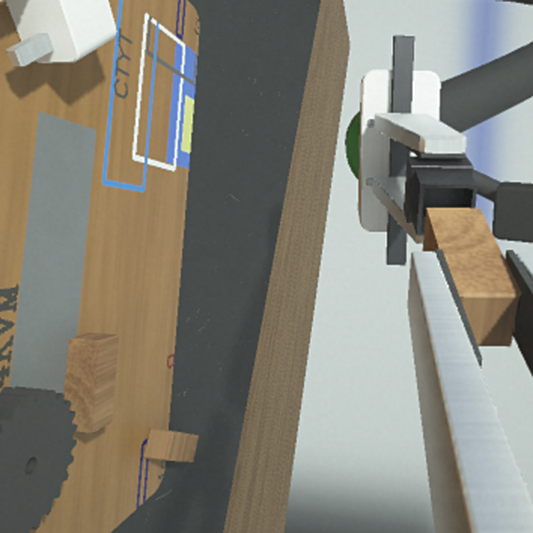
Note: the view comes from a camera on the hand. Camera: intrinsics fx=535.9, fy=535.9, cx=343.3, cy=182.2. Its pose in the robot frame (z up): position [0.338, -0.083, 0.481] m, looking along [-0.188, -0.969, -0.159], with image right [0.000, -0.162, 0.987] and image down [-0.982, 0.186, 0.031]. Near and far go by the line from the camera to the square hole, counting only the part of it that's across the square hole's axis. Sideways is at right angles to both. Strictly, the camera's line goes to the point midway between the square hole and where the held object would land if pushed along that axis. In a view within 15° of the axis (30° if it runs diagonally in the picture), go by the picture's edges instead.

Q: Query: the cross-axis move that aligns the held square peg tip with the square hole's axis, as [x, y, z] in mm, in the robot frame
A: [-0.9, -0.5, 1.8]

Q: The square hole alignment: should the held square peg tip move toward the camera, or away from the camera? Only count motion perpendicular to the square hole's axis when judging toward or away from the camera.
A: Away

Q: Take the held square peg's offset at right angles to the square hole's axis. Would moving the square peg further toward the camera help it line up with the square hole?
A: No

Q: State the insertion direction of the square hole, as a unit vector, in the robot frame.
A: [0.17, -0.97, -0.16]

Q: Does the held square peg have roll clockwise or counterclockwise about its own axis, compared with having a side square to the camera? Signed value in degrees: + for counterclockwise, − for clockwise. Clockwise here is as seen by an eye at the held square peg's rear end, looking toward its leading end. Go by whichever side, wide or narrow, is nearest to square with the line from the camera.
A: -23

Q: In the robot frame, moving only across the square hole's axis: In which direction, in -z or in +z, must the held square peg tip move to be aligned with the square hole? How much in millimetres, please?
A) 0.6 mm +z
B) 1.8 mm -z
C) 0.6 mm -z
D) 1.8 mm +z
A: D

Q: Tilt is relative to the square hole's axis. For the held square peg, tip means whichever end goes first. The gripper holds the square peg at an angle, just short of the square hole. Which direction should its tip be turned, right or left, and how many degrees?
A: Left, 2 degrees

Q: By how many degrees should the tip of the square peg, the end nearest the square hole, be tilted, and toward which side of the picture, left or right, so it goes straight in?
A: 2° to the left

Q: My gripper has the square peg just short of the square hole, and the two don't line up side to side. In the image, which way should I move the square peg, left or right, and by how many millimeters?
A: Right, 1.3 mm

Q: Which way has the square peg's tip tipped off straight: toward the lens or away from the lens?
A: Toward the lens, by 5°.

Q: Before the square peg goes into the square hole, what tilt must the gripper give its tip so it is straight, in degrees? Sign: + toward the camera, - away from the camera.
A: -5°

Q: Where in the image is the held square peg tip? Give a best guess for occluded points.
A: [450, 229]

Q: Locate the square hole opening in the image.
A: [446, 210]

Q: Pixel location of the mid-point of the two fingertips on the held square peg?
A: [470, 277]

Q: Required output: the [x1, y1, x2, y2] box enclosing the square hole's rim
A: [420, 187, 473, 233]

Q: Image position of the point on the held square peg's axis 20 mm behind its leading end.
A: [464, 270]

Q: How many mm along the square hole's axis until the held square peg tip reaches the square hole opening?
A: 15.3 mm

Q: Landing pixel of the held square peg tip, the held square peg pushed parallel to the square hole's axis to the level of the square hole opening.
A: [440, 208]

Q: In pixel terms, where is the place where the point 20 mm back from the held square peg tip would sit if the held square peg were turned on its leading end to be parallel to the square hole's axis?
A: [465, 264]
